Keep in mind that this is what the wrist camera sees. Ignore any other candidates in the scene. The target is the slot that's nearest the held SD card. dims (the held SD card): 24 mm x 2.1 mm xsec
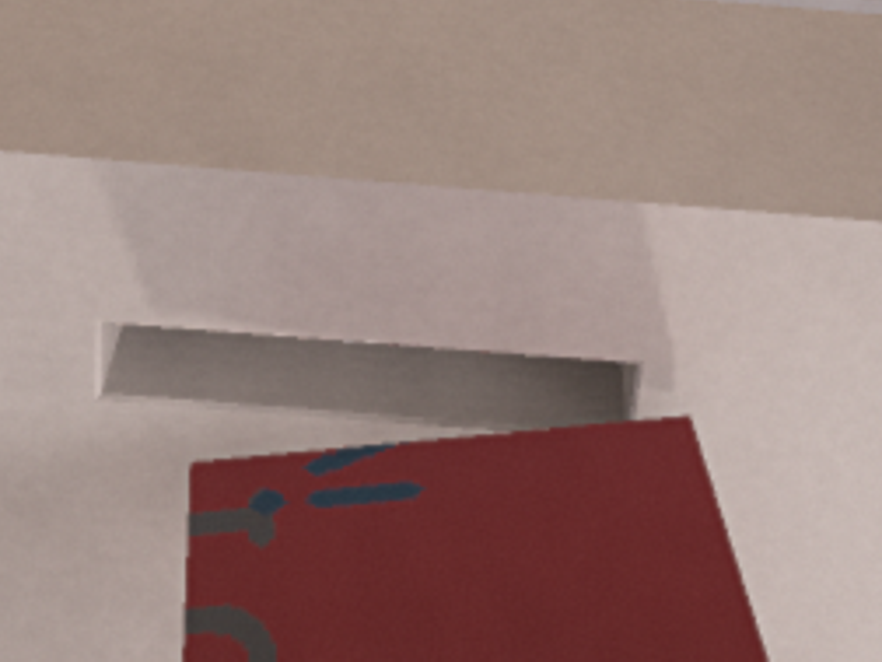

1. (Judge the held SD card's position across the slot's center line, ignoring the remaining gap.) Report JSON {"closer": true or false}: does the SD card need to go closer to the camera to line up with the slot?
{"closer": true}
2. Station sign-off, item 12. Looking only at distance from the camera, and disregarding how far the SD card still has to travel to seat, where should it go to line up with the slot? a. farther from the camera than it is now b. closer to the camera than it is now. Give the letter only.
b
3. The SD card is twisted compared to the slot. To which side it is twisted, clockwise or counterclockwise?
Counterclockwise
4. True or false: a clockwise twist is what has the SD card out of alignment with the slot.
False
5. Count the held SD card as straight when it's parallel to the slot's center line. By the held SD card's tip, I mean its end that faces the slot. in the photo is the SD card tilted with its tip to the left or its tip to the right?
left
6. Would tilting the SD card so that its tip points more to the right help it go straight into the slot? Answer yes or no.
yes
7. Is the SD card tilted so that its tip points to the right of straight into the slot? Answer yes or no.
no
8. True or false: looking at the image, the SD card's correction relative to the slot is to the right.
False
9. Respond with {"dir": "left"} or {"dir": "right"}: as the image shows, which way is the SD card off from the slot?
{"dir": "right"}
